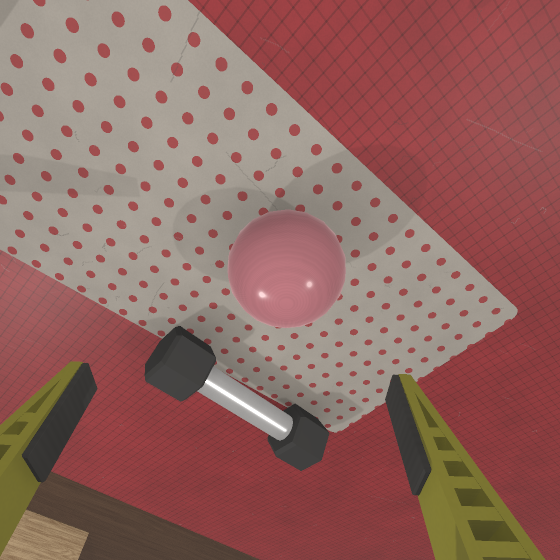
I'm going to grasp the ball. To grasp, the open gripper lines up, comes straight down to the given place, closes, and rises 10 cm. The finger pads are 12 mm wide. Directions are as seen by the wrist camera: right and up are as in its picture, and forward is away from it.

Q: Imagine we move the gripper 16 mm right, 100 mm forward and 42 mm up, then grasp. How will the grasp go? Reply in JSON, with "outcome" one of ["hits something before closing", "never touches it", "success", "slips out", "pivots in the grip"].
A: {"outcome": "success"}

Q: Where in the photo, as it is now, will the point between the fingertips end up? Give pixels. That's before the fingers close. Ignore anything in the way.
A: (286, 263)

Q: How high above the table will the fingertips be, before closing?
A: 45 mm
